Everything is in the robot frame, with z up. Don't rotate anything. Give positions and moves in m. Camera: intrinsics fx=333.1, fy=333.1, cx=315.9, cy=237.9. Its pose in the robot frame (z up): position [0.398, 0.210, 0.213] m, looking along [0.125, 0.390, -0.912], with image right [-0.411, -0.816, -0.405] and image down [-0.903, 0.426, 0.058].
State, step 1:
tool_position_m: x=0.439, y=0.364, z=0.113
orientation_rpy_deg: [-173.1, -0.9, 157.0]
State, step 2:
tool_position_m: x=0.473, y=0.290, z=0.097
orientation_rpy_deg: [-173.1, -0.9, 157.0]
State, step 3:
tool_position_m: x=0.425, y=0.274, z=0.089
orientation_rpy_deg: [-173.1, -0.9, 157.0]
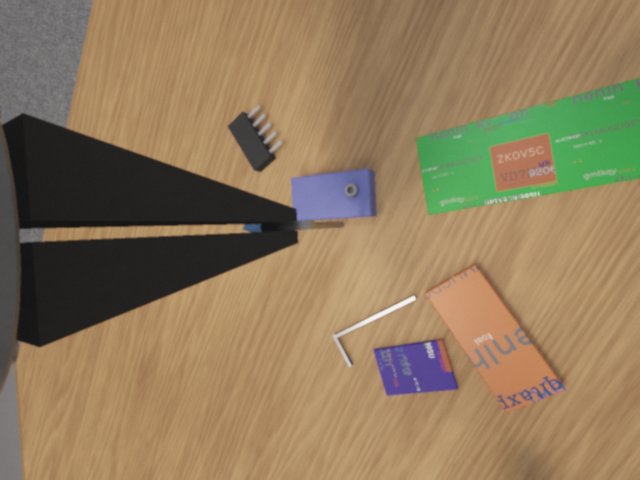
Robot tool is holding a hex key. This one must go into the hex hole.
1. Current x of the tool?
0.425
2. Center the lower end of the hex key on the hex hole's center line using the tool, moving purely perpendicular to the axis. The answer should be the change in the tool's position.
x=0.018, y=-0.009, z=0.000
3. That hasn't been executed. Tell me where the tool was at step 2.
x=0.473, y=0.290, z=0.097
